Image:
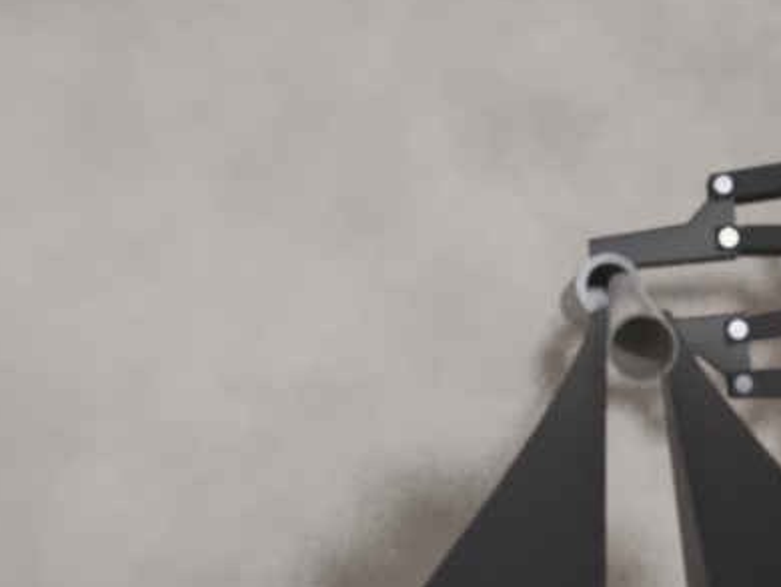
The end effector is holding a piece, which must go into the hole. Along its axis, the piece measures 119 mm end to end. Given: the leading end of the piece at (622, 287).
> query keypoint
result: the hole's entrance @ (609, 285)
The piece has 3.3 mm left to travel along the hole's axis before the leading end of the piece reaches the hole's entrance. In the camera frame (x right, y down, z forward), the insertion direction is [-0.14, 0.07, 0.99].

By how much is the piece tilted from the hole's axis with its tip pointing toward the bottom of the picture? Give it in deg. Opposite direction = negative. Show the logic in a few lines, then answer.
Tip at (622, 287)
50 mm back along its center line: (627, 301)
If it were straight, that would be at (666, 259)
The difference has a component of 41.3 px toward the bottom of the picture
At about 5.53 px/mm, that's 41.3 / 5.53 = 7.5 mm
Its back end leans asin(7.5 / 50) = 9° that way, so its tip points toward the top of the picture
Answer: -9
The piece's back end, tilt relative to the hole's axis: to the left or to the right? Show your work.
Tip at (622, 287)
50 mm back along its center line: (627, 301)
If it were straight, that would be at (666, 259)
The difference has a component of 38.0 px to the left
At about 5.46 px/mm, that's 38.0 / 5.46 = 7.0 mm
Its back end leans asin(7.0 / 50) = 8° that way, so its tip points to the right
Answer: left
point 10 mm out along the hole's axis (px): (615, 281)
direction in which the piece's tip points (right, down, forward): [0.00, -0.07, 1.00]
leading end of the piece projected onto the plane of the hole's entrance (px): (620, 289)
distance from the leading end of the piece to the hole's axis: 3.0 mm
